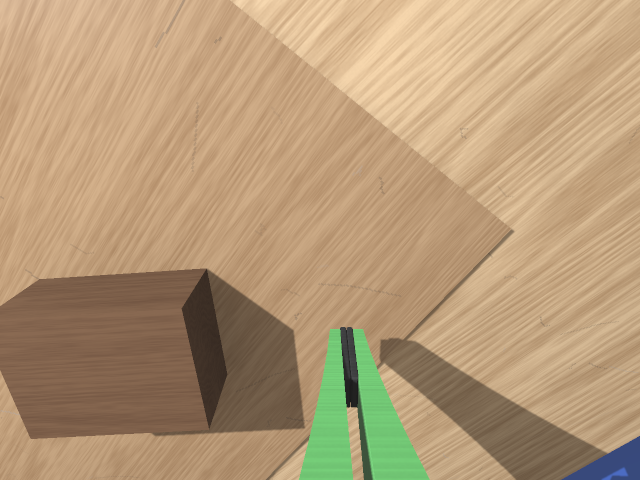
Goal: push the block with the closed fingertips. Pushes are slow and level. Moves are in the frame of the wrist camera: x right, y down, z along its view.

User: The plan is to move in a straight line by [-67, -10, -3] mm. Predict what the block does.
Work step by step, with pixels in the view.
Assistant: The push goes from [345, 340] to [175, 317].
In the view, it goes mostly left.
The center of mass is at [120, 351]. Projected to the push's height, it's at [117, 356].
The push's line passes above the center of mass.
Pushing left, above the center of mass, turns it counterclockwise.
Answer: It slides, and turns counterclockwise by about 10° (seen from above).

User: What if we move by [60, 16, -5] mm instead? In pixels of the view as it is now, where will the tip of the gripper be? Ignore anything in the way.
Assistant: [502, 385]

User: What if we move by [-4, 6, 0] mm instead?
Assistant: [336, 354]
